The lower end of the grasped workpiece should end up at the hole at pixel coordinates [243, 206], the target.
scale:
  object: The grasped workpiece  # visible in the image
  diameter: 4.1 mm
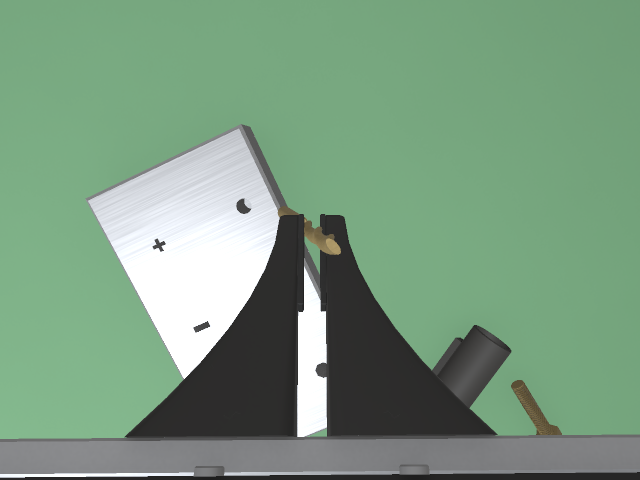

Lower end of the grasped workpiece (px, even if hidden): [284, 212]
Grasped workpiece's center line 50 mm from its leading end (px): [324, 240]
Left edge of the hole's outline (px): [236, 206]
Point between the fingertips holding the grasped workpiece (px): [312, 219]
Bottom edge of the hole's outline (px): [244, 213]
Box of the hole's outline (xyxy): [236, 198, 251, 213]
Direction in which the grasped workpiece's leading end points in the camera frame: [-0.24, -0.17, 0.96]
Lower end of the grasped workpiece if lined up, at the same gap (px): [242, 207]
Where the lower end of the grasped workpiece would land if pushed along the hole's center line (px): [284, 211]
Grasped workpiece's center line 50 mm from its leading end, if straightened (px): [260, 243]
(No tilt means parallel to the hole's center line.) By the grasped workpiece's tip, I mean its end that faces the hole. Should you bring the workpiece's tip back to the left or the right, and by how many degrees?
The right, 15.2°
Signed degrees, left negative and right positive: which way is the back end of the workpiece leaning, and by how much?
+15.2°
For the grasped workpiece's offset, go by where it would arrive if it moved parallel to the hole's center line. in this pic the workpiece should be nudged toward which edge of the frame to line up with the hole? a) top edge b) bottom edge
a
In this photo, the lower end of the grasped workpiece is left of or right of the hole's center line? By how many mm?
Right, 12.8 mm
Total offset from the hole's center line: 12.9 mm
